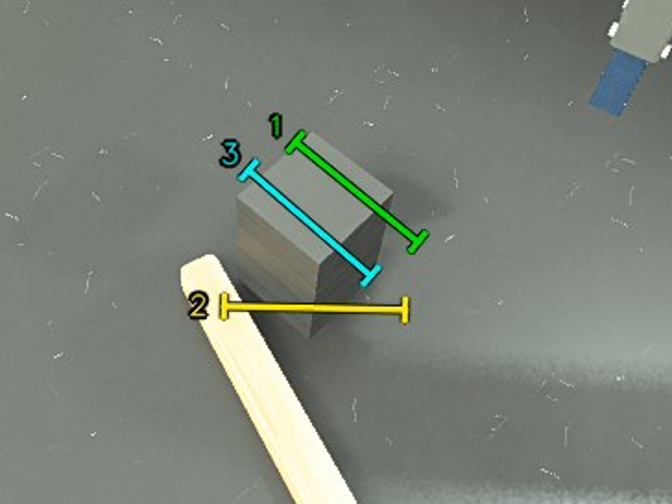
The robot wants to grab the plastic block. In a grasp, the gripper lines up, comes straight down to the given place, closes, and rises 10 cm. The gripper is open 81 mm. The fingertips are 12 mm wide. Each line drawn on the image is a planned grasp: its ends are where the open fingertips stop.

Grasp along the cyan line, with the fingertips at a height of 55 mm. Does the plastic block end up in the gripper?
Yes
